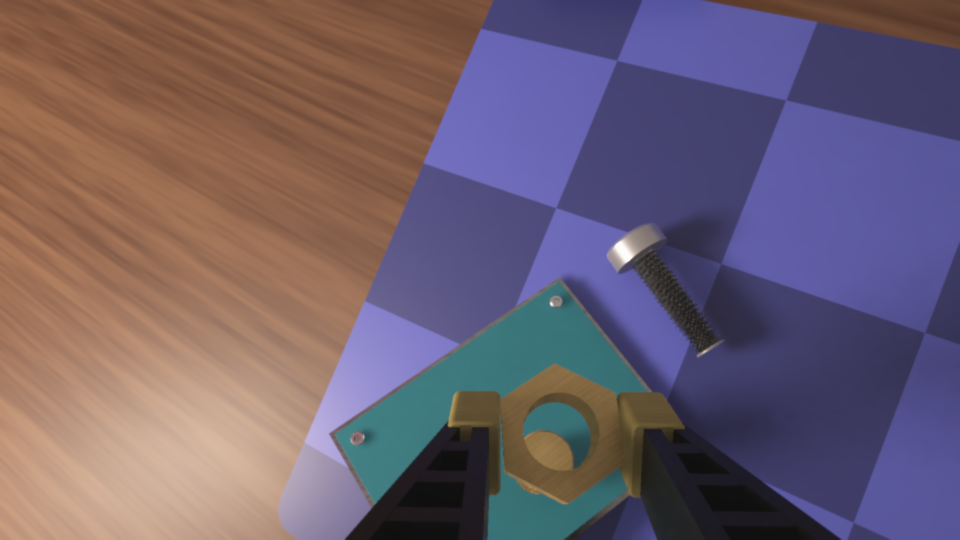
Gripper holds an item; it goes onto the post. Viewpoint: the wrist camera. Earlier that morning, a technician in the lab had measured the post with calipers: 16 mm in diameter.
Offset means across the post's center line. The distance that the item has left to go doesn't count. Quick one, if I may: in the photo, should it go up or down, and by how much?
Down, 4.1 mm
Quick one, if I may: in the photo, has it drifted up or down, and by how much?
Up, 4.1 mm
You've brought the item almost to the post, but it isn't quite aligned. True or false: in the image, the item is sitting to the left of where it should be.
False
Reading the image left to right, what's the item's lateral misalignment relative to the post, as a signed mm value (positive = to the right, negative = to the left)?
+1.8 mm
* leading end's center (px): (555, 437)
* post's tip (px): (544, 460)
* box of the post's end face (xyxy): [517, 431, 572, 489]
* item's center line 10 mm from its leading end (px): (559, 432)
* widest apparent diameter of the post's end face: 59 px
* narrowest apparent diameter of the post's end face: 55 px
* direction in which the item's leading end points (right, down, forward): [0.03, 0.37, 0.93]
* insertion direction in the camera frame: [0.03, 0.37, 0.93]
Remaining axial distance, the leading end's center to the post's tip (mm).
Can't tell exactly from nearly end-on: probably 10 to 27 mm. A look from the side would settle it.
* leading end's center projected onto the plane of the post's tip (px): (550, 443)
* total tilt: 0.0 degrees
